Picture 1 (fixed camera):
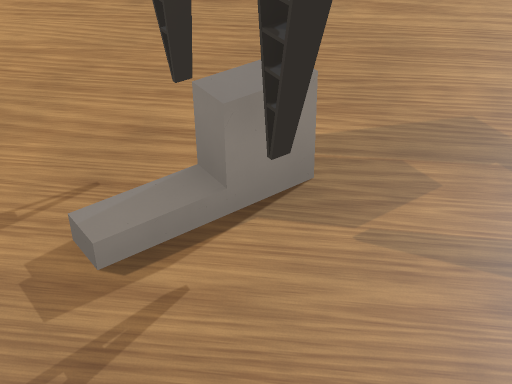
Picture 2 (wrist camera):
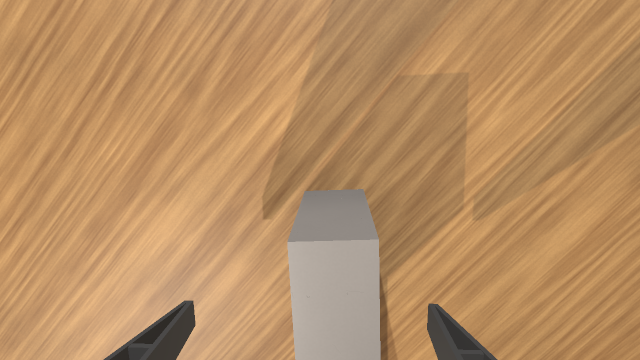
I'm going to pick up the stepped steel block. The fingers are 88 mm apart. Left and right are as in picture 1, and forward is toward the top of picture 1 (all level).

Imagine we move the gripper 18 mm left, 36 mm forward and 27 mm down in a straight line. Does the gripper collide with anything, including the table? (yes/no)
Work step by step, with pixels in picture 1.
Path of the gripper's tip: (226, 114) to (198, 124)
Height above the table: 41 mm to 14 mm
After 25 mm, a finger hits the stepped steel block at (243, 96).
Answer: yes
